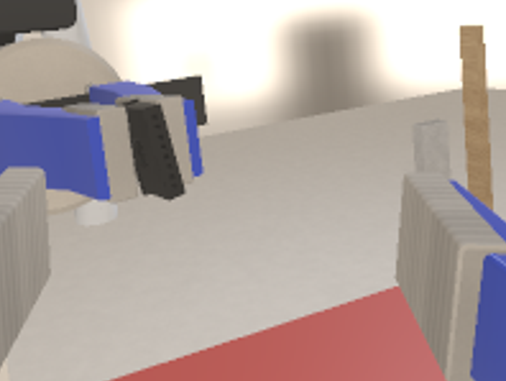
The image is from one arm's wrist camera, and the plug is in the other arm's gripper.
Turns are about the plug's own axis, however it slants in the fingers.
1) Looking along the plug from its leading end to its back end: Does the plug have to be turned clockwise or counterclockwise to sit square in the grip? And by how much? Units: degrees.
Clockwise, 8°
